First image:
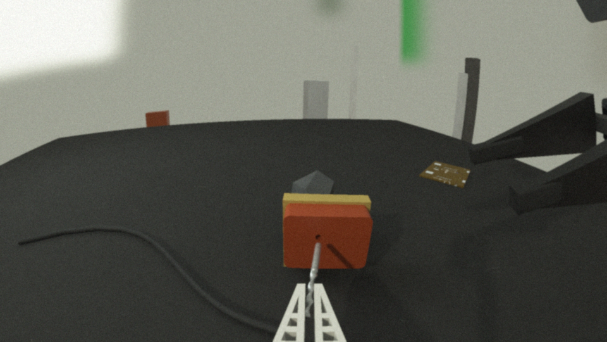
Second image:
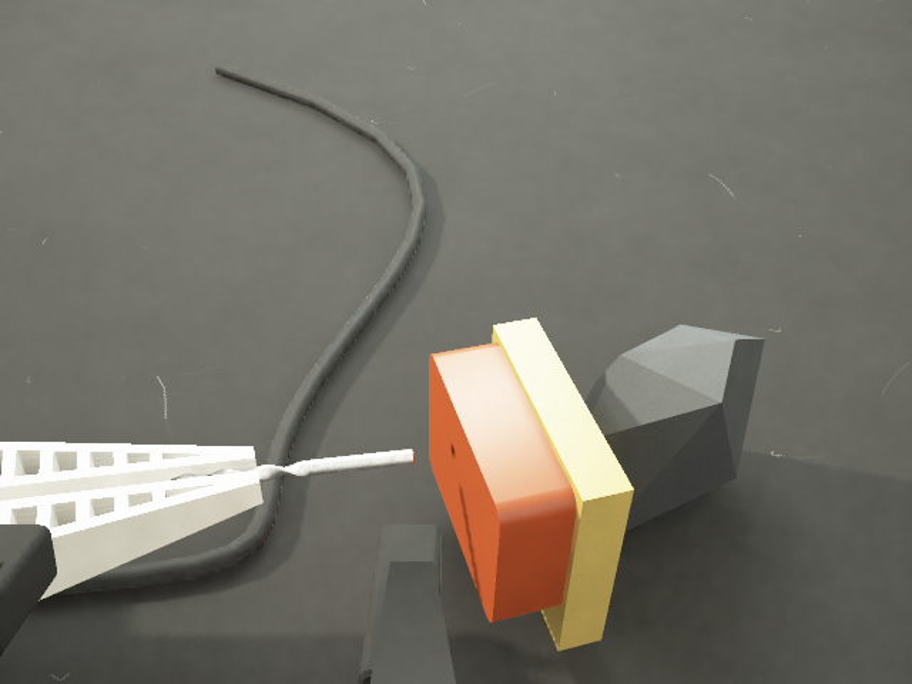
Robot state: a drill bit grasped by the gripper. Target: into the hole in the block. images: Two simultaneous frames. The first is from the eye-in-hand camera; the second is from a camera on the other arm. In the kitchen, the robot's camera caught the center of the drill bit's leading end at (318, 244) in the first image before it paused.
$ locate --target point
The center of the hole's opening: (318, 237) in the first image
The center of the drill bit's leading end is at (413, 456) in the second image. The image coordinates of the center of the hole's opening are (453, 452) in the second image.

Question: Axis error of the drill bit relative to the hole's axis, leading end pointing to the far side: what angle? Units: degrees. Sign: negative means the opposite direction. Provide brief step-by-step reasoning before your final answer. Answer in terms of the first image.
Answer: If it were straight, the drill bit would be seen about 35° from end-on
It's seen about 35° from end-on
Its back end leans 35 - 35 = 0°
Answer: 0
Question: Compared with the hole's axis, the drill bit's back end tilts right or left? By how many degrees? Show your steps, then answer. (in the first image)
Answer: Leading end at (318, 244)
50 mm back along its center line: (308, 305)
If it were straight, that would be at (321, 306)
The difference has a component of 13.1 px left
At about 2.23 px/mm, that's 13.1 / 2.23 = 5.9 mm
Its back end leans asin(5.9 / 50) = 7° that way, so its leading end points right
Answer: 7 degrees left
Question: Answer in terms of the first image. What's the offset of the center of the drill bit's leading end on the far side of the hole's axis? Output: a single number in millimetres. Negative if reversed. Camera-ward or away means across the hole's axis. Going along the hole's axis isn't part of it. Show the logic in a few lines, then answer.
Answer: The first image: leading end at (318, 244), hole at (318, 237)
The second image: leading end at (413, 456), hole at (453, 452)
Let g be the gap along the axis, d the offset away from the first image's camera, and s the offset to the right in the first image
s ≈ -0.1 mm
In the first image it looks 4.6 mm out along the axis: 0.55 g + 0.83 d = 4.6
In the second image it looks 9.6 mm out along the axis: 0.98 g + 0.14 d - 0.15 s = 9.6
Solving: g = 9.9 mm, d = -1.0 mm
Answer: -1.0
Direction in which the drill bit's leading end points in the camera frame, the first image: [0.14, -0.31, 0.94]
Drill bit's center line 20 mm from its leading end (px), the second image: (331, 465)
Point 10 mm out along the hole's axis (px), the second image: (413, 460)
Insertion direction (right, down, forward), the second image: [0.96, -0.17, 0.23]
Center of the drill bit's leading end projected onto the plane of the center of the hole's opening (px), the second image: (452, 448)
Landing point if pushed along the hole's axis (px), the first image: (318, 236)
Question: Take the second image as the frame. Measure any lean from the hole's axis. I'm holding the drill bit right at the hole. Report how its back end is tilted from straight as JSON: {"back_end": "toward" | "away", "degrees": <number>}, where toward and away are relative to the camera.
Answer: {"back_end": "away", "degrees": 4}
